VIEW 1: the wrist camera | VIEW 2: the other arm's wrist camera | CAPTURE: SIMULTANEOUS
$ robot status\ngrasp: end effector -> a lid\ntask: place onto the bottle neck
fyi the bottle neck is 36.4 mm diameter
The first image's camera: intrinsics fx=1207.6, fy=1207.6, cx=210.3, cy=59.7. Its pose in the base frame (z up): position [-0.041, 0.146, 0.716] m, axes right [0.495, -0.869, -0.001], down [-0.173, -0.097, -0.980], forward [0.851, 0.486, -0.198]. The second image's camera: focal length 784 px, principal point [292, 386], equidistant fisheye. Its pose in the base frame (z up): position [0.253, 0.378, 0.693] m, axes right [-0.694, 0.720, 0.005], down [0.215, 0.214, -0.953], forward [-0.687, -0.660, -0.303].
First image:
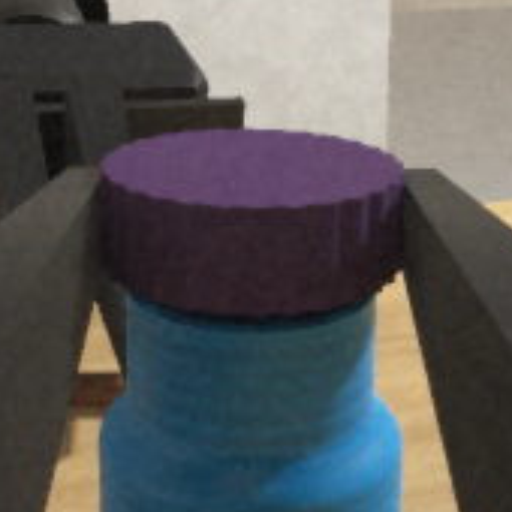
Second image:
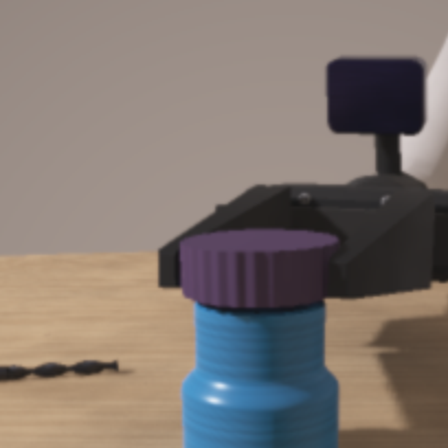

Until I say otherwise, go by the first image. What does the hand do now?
It's lined up and straight, so slide it straight on.
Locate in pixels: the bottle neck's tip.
[250, 275]
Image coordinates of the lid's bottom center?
[250, 258]
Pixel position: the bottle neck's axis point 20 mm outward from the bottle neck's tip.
[251, 142]
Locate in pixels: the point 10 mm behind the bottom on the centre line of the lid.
[251, 191]
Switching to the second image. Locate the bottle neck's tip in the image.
[260, 300]
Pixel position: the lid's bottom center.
[260, 290]
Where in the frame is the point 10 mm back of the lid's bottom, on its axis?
[259, 254]
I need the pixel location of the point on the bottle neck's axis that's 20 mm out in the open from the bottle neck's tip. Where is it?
[259, 228]
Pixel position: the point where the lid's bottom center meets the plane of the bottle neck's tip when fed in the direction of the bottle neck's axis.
[260, 300]
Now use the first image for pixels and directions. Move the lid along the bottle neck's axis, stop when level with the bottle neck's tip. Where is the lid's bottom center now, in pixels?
[250, 275]
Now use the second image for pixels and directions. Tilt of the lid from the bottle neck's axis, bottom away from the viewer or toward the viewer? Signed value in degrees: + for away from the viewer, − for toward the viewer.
1
